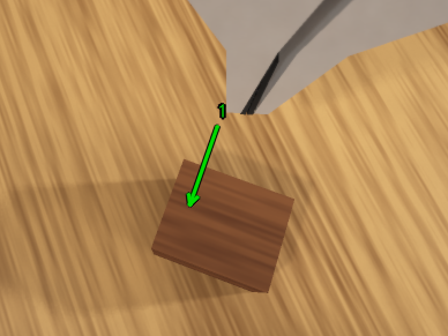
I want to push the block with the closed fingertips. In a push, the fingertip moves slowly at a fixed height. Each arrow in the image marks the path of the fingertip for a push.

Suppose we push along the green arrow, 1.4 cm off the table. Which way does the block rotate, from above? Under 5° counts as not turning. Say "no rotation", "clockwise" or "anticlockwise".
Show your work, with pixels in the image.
The push goes from (217, 126) to (190, 204).
In the image, it goes mostly down.
The center of mass is at (219, 228).
The push's line passes left of the center of mass.
Pushing down, left of the center of mass, turns it counterclockwise.
Answer: anticlockwise
